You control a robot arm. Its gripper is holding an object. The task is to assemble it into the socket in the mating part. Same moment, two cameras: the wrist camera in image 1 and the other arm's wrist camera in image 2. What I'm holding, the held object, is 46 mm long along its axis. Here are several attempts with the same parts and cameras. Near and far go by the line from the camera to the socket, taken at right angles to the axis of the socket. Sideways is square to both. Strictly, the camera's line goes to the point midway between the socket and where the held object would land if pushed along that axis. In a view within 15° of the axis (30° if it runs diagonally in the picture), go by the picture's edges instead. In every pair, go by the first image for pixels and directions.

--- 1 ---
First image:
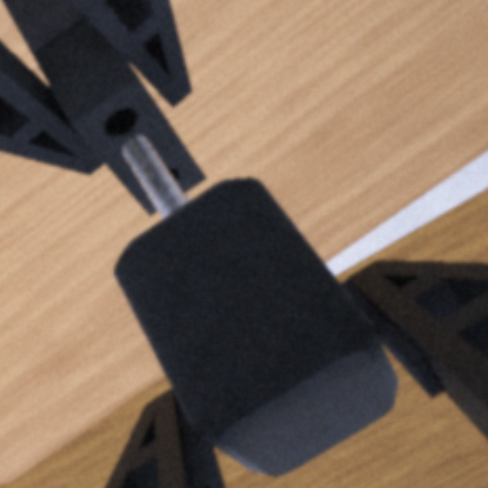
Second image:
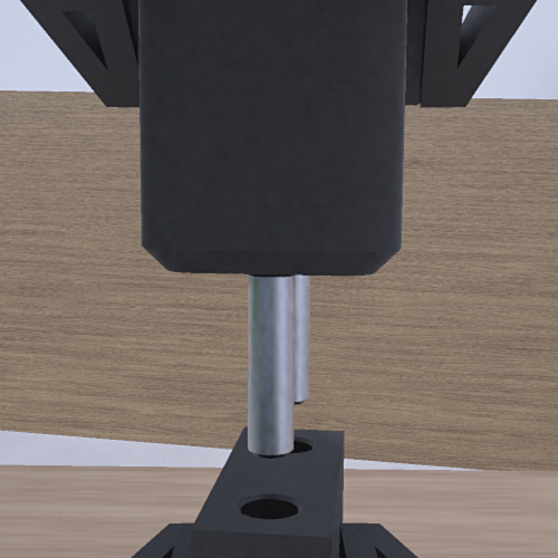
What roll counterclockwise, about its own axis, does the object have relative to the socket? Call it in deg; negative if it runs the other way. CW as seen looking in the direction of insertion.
0
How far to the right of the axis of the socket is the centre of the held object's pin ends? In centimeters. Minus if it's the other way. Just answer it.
-0.02
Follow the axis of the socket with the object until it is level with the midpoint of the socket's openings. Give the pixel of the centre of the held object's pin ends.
[143, 153]

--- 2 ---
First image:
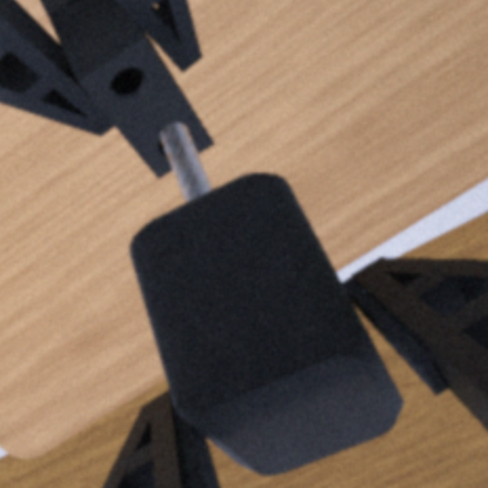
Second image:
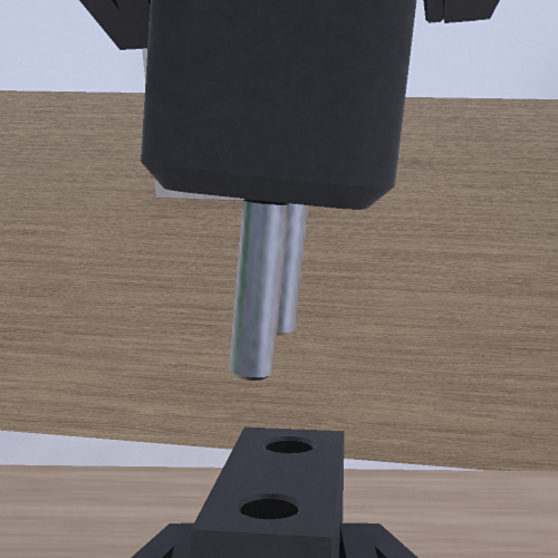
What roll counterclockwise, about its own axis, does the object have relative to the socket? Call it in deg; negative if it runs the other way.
-1
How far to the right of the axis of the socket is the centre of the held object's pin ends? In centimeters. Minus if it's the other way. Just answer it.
+0.22
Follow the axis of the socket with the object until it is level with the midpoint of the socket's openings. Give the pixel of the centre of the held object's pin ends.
[167, 116]

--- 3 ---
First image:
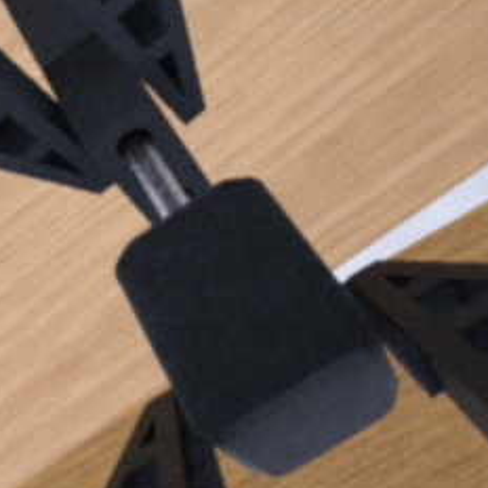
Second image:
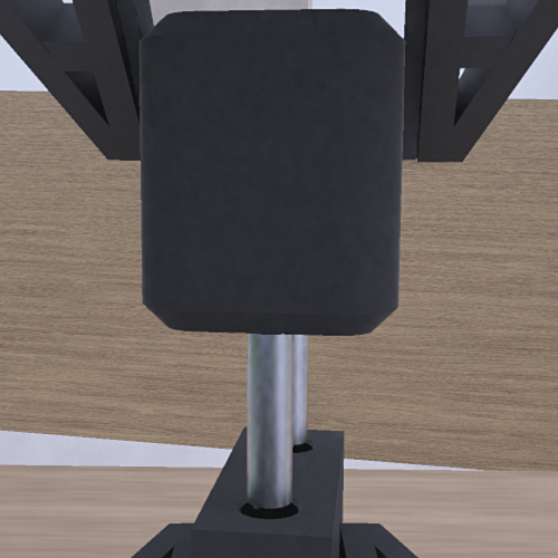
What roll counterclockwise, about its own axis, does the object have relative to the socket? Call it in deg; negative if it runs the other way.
0
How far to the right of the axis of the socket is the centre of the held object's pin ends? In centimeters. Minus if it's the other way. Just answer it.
0.00
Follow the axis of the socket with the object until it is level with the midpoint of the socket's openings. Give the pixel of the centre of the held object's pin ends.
[157, 174]

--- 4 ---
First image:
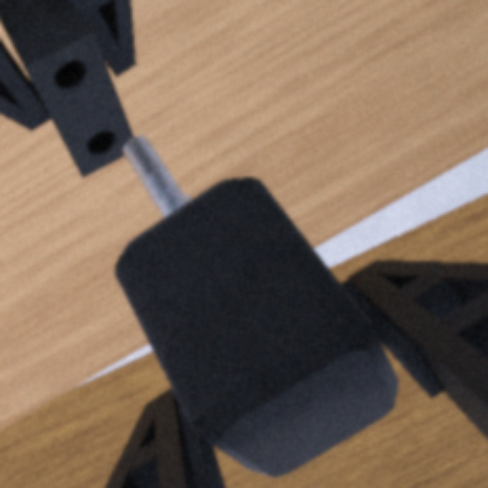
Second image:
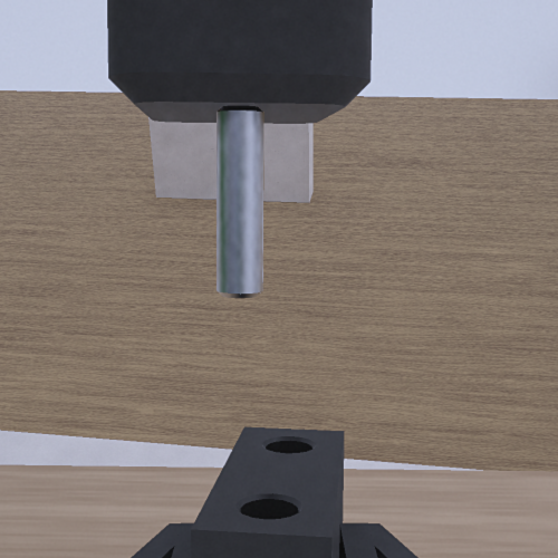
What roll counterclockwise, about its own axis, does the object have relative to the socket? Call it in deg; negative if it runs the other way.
+11
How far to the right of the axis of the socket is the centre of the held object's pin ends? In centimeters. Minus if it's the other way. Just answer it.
+0.47
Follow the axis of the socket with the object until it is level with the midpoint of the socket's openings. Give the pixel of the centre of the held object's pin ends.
[111, 100]

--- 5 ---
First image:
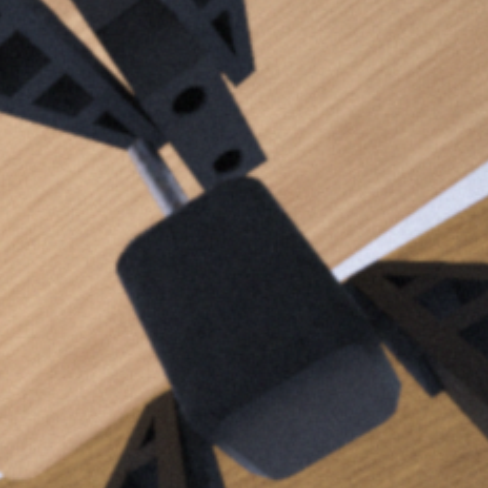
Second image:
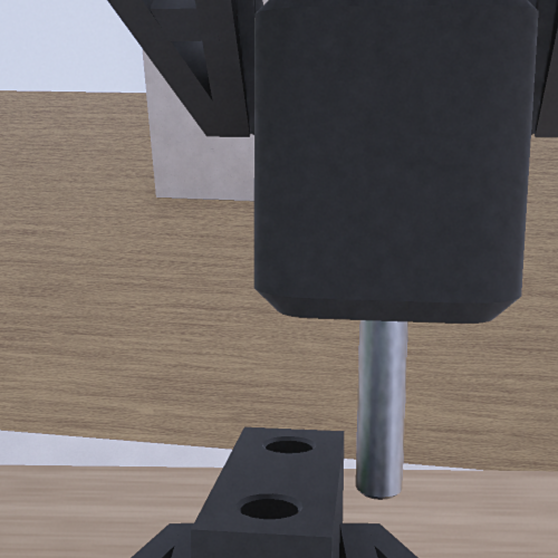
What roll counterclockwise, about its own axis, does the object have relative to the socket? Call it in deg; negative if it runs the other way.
-1
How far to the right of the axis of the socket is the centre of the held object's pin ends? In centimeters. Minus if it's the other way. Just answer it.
-1.05
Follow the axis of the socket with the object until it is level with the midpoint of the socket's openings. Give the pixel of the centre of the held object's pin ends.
[157, 169]

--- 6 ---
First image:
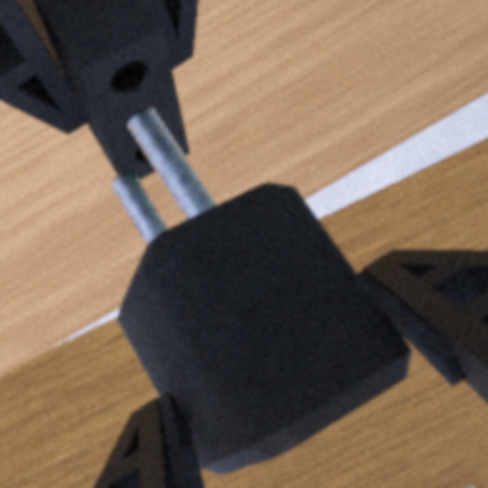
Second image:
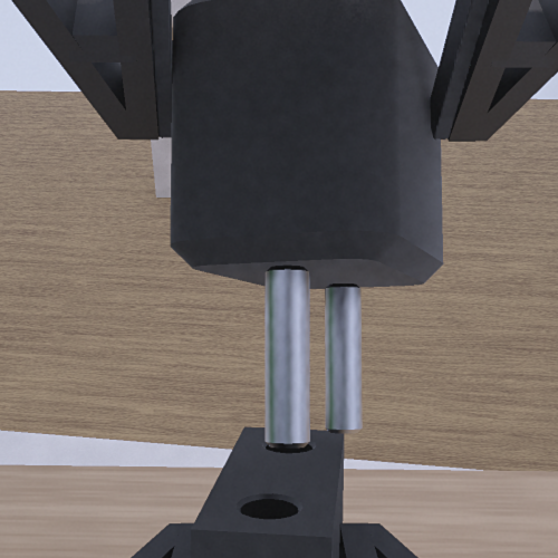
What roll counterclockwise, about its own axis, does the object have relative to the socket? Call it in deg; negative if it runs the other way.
-15
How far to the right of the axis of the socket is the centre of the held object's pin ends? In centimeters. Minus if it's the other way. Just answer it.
-0.41
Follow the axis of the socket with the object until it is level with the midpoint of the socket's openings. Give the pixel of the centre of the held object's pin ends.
[119, 132]
